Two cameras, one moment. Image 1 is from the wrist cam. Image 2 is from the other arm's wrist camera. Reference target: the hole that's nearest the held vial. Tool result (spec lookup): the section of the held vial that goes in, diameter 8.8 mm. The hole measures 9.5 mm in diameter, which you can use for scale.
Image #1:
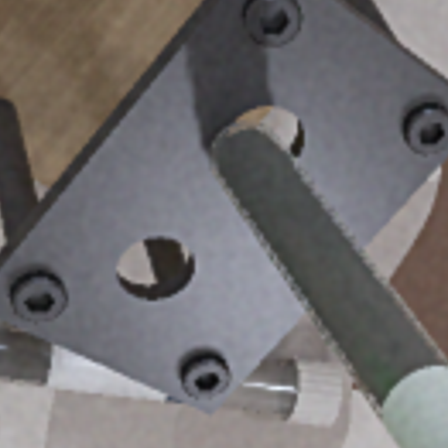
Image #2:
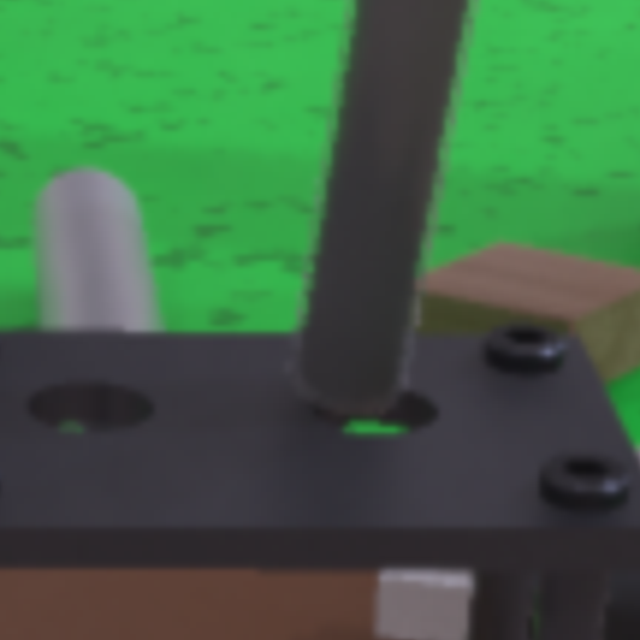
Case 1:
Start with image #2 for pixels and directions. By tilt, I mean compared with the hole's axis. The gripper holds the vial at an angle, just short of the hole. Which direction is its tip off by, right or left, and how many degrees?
Left, 6 degrees

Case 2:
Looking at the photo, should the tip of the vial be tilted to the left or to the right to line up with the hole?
To the right.

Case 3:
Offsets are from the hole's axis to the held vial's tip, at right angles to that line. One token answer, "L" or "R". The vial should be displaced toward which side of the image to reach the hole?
R

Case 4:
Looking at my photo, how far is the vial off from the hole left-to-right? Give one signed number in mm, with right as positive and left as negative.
-2.4 mm

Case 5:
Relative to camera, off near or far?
Far

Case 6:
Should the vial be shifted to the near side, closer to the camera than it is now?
Yes

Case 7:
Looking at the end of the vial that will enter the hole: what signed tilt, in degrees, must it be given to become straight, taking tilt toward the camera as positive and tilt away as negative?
7°

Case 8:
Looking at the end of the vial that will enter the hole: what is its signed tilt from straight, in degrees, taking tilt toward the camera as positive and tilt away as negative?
-7°

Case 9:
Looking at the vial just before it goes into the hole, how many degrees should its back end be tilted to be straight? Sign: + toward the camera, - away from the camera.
-7°
